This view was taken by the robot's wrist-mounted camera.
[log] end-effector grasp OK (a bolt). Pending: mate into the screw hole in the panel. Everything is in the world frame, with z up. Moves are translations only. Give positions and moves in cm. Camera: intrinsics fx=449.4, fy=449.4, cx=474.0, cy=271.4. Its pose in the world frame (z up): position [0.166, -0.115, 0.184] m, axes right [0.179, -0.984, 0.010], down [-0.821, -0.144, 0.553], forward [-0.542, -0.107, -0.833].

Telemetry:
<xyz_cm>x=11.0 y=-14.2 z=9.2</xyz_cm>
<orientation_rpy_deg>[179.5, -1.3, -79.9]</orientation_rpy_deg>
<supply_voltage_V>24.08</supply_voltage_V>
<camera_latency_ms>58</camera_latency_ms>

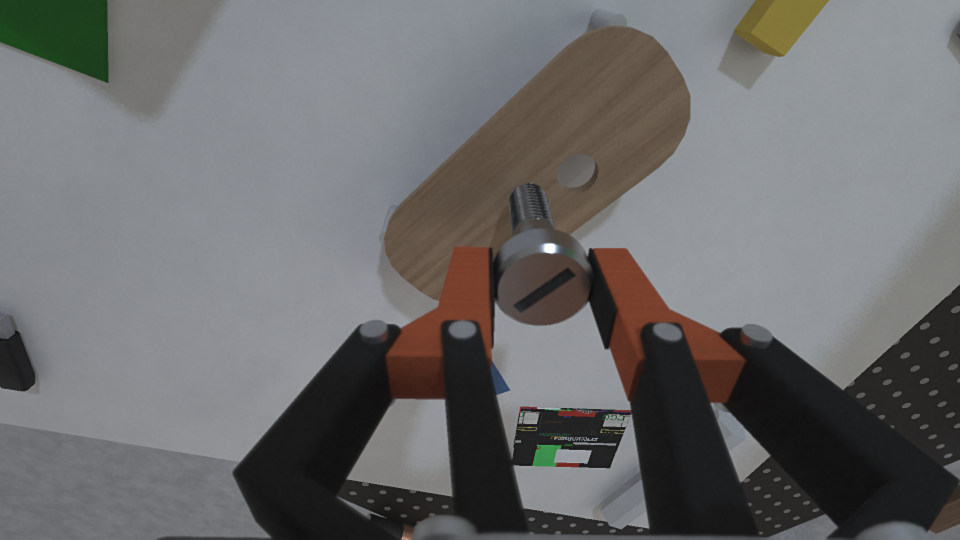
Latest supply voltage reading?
24.08 V

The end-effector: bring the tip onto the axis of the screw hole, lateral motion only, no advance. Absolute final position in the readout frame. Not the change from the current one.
x=11.8 y=-15.7 z=9.2
